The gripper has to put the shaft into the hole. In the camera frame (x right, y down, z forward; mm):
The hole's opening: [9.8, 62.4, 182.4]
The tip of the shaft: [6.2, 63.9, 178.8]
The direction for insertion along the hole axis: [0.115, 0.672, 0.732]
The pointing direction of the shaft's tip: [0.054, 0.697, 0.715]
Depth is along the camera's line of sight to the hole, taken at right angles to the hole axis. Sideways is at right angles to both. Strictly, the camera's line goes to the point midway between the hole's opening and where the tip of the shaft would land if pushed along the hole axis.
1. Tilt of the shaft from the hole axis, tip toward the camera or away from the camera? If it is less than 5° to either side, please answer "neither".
neither

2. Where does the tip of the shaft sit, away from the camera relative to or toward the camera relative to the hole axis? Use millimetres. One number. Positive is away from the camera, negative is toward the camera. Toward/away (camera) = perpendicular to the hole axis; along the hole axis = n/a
-3.0

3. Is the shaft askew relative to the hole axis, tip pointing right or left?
left

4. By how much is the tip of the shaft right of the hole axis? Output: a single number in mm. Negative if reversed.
-3.9
